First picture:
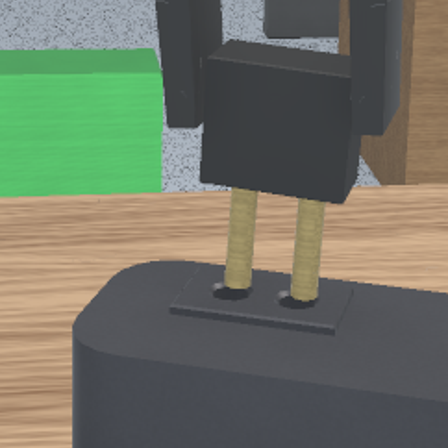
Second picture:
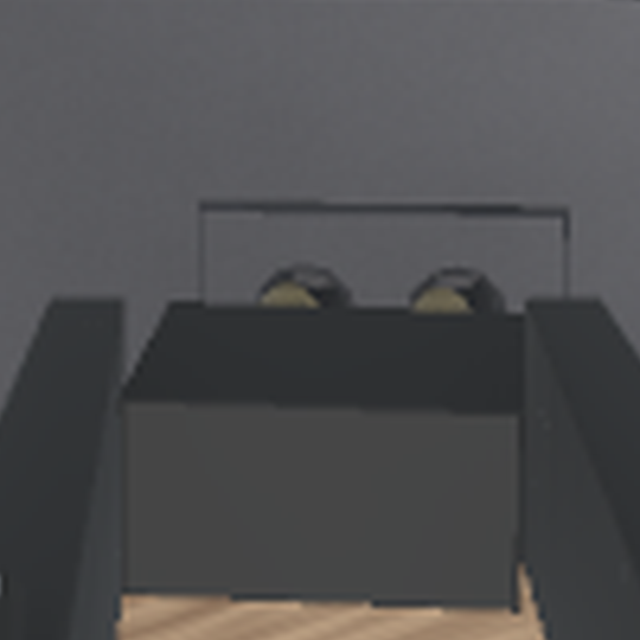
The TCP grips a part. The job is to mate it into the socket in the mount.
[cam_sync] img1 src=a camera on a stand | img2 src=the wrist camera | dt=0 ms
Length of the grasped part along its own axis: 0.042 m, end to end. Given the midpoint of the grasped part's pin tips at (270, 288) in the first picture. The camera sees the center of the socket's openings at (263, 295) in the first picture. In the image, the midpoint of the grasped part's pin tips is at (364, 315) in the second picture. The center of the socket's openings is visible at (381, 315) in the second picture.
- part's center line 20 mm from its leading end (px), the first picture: (279, 182)
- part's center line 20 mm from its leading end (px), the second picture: (345, 394)
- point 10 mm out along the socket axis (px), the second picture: (379, 352)
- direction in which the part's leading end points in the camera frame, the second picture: [0.11, -0.15, 0.98]
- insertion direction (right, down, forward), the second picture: [0.07, -0.15, 0.99]
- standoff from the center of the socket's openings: 1 mm
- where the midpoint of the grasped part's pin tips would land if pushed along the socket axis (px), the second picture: (364, 310)
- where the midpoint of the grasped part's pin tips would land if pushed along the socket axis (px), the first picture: (270, 296)
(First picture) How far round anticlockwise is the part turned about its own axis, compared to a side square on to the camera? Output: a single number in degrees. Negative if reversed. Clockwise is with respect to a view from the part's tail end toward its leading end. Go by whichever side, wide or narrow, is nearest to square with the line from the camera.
-12
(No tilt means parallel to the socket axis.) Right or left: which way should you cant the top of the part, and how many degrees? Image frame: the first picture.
Left, 3 degrees
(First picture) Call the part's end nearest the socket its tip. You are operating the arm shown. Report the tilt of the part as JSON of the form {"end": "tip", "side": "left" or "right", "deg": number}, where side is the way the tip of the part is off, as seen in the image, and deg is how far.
{"end": "tip", "side": "left", "deg": 3}
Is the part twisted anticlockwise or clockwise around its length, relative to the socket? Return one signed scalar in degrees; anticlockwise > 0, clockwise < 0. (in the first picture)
0
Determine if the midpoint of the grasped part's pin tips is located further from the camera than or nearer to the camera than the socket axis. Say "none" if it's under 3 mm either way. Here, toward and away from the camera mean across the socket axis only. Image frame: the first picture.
none
